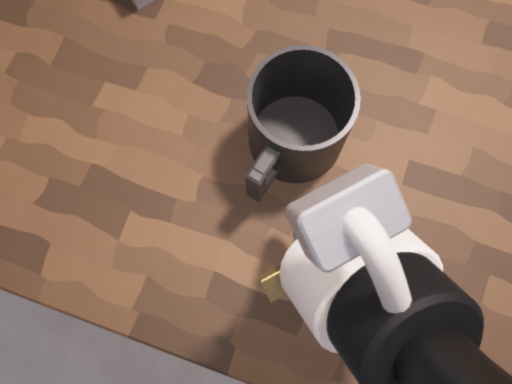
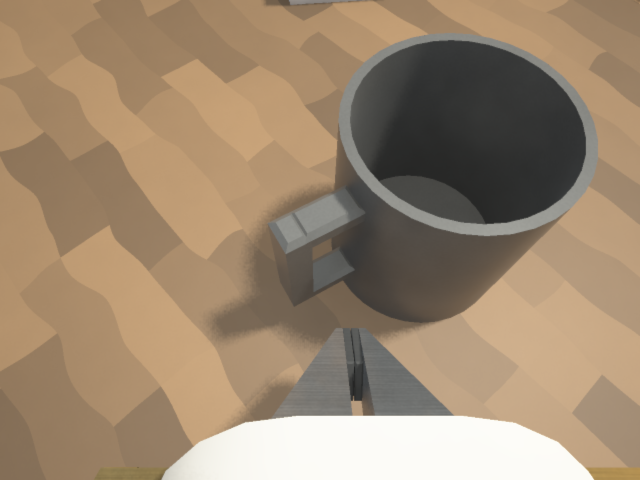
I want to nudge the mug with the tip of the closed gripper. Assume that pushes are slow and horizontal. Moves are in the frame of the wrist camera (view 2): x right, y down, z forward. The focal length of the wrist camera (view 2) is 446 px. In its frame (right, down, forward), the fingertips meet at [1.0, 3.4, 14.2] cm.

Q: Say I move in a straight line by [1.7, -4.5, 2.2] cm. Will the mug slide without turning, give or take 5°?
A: No

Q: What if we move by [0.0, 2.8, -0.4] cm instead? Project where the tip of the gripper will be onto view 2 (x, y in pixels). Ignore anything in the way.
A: [350, 439]

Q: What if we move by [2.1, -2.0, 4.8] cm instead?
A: [390, 272]

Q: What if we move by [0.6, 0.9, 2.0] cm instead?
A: [361, 358]

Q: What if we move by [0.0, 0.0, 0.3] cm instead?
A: [349, 343]

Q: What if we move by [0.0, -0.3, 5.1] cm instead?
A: [342, 311]

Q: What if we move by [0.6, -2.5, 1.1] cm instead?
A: [364, 264]

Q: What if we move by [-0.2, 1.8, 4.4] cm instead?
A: [336, 362]
